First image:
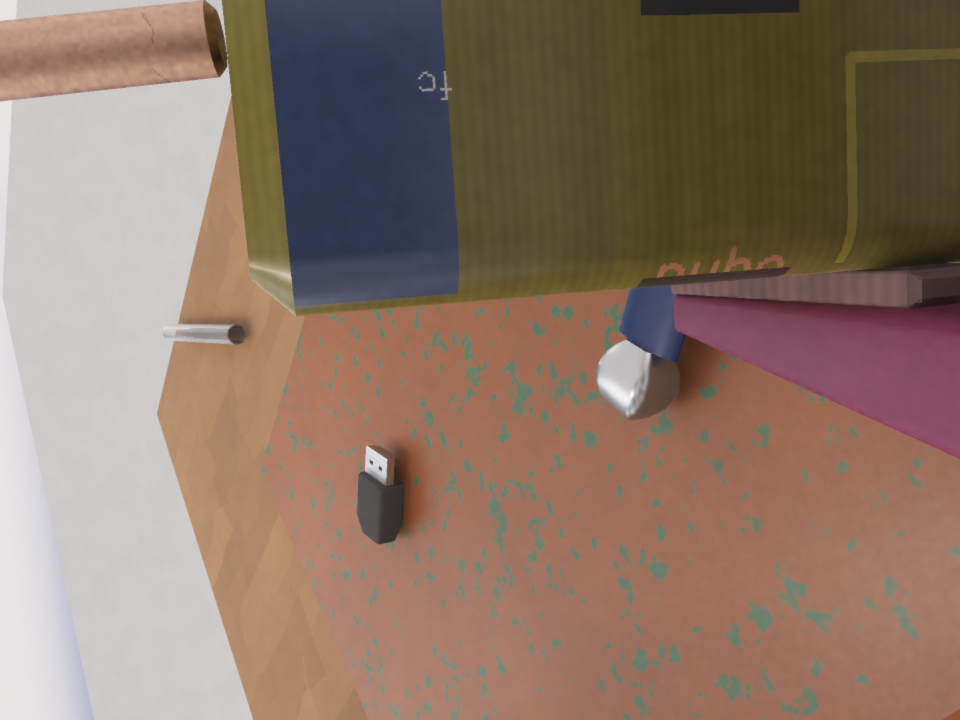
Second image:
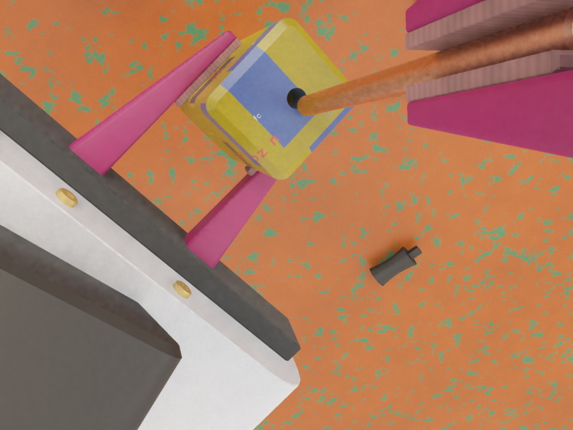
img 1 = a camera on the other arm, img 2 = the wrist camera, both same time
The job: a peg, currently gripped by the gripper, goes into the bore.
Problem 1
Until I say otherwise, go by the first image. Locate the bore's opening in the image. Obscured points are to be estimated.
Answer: (245, 77)
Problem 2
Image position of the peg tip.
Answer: (220, 38)
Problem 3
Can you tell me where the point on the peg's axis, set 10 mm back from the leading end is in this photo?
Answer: (35, 57)
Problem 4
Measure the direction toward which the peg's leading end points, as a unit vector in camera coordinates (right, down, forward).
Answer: [0.98, -0.15, 0.11]
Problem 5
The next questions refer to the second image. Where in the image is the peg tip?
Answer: (305, 106)
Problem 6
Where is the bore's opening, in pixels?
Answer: (296, 98)
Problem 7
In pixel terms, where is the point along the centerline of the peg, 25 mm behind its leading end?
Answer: (360, 91)
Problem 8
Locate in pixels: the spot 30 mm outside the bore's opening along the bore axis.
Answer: (361, 96)
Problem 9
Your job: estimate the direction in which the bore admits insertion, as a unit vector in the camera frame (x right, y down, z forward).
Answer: [-0.31, -0.19, 0.93]
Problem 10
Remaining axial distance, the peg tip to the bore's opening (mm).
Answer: 1.1 mm
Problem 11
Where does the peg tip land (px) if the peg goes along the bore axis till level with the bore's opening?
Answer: (304, 106)
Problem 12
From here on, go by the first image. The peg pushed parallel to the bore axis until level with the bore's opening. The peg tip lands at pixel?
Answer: (241, 37)
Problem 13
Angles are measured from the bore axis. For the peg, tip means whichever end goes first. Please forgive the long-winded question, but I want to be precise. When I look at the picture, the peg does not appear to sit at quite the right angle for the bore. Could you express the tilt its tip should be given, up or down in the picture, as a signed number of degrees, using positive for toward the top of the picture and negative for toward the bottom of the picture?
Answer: -4.4°
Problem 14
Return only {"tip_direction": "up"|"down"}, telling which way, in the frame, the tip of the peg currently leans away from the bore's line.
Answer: {"tip_direction": "up"}
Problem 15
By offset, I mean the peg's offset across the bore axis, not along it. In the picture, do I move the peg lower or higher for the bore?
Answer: Move it lower in the picture.
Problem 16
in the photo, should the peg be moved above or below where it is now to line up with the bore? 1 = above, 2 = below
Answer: 2
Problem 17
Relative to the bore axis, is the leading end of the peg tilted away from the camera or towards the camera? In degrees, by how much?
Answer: 3.4 degrees towards
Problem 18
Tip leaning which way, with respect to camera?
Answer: Toward the camera.
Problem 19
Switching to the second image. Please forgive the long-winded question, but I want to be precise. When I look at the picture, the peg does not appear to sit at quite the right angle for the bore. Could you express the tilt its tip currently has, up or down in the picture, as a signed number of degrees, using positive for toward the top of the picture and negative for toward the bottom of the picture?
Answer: -5.5°
